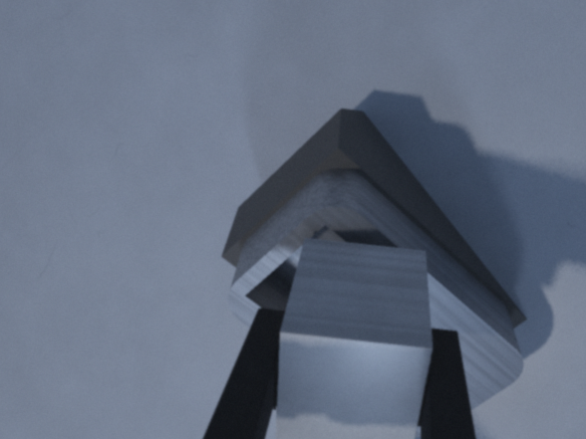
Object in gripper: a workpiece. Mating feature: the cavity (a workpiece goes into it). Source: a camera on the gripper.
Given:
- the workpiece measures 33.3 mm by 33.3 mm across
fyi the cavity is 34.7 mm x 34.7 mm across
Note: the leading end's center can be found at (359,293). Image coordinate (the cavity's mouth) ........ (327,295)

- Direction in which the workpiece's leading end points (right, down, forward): [0.03, -0.48, 0.88]
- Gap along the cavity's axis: 4.8 mm
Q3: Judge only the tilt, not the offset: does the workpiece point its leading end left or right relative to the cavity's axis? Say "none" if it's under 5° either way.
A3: none
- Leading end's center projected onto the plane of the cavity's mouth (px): (359,283)
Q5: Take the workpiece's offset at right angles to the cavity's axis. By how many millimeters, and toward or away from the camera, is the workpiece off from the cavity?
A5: 4.8 mm toward the camera.
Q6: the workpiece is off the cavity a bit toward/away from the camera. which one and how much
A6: toward, 4.8 mm
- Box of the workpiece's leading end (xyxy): [298, 237, 425, 344]
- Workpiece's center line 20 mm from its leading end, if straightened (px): (359,340)
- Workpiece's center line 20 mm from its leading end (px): (355,338)
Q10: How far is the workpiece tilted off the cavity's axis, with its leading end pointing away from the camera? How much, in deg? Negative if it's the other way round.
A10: 2.1
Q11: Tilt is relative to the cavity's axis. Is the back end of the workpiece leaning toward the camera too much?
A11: Yes
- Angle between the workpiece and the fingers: 0.9°
